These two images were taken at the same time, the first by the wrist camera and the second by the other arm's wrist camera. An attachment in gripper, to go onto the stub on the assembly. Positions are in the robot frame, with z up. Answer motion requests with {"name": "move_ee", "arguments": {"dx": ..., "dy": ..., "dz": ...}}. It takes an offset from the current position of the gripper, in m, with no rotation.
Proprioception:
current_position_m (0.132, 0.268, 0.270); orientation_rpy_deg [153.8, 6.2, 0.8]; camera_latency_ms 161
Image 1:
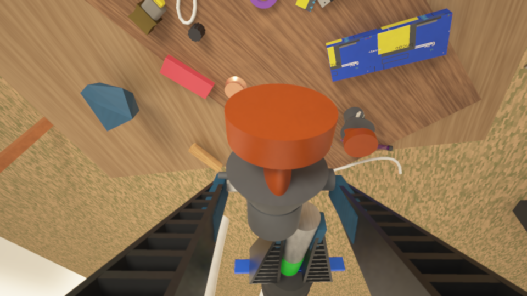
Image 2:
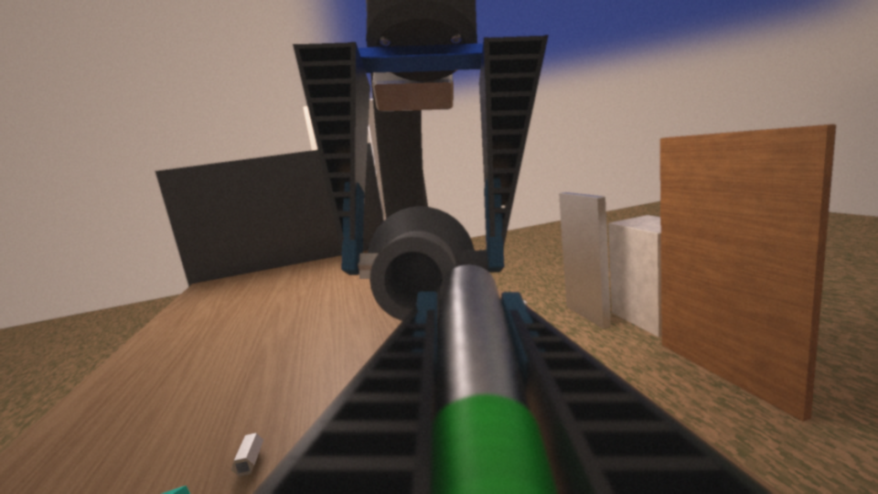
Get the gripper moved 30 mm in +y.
{"name": "move_ee", "arguments": {"dx": 0.000, "dy": 0.030, "dz": 0.000}}
